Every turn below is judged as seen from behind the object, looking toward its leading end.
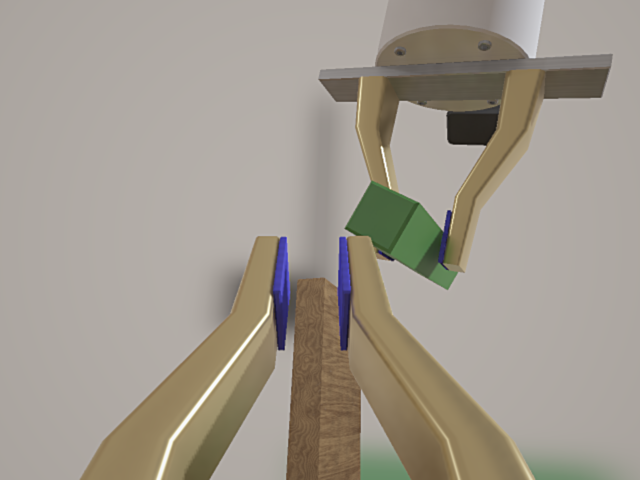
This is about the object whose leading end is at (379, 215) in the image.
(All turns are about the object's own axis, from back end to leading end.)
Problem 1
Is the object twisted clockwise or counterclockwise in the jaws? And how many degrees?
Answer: counterclockwise, 20°
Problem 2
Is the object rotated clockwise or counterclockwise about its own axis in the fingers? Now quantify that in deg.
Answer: counterclockwise, 20°
